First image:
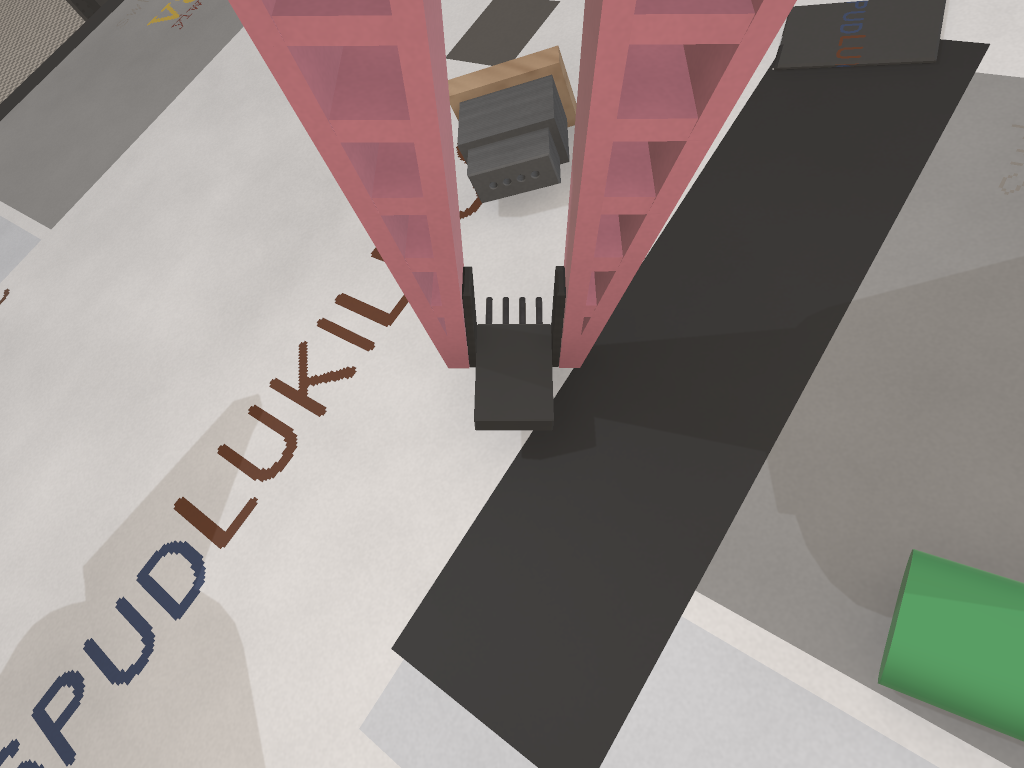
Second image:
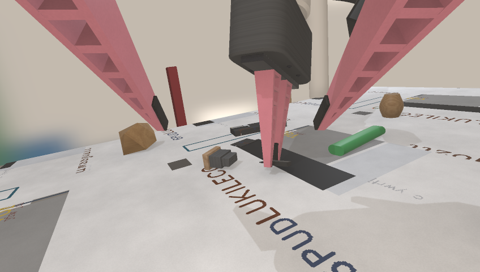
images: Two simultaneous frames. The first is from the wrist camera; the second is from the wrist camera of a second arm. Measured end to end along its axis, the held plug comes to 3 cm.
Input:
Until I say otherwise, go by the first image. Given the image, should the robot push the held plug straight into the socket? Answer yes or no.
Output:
No. Twist the held plug 18.9° anticlockwise, as seen from its rear end. Then slide it straight in.
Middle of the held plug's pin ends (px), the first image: [514, 298]
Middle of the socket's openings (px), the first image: [514, 180]
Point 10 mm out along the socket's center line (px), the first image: [514, 211]
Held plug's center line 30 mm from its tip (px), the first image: [513, 423]
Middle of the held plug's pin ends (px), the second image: [261, 161]
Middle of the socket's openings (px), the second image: [233, 159]
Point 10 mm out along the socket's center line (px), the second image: [240, 160]
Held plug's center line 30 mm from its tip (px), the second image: [288, 163]
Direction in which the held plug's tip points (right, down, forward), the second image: [-0.88, -0.01, 0.47]
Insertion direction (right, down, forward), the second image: [-0.88, -0.03, 0.47]
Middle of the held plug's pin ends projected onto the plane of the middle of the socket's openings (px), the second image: [233, 159]
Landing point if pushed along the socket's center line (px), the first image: [513, 180]
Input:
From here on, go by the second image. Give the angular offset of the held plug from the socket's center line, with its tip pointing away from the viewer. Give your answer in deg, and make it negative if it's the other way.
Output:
0.3
